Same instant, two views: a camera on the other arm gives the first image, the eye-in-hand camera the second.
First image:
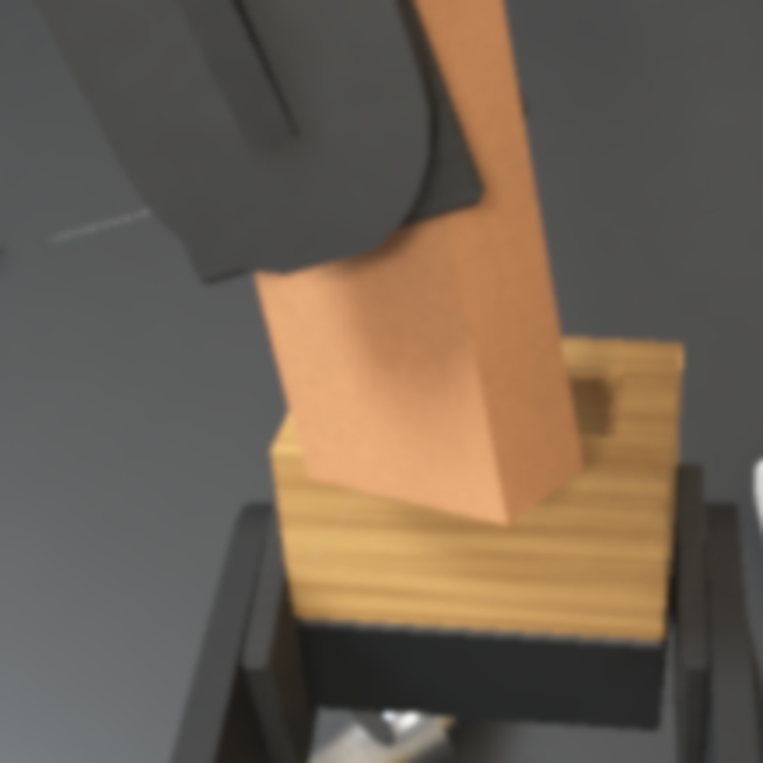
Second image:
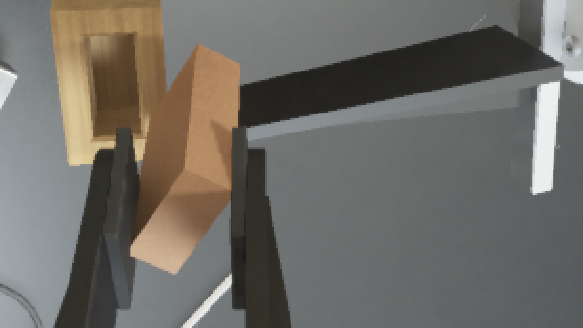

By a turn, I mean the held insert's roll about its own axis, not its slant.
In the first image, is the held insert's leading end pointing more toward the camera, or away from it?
away

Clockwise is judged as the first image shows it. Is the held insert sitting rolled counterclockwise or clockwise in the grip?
clockwise

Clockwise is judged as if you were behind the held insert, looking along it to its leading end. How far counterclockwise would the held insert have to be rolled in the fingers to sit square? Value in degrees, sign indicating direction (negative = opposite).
31

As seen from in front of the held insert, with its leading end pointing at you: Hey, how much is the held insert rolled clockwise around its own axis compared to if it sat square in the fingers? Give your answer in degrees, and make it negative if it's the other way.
-31
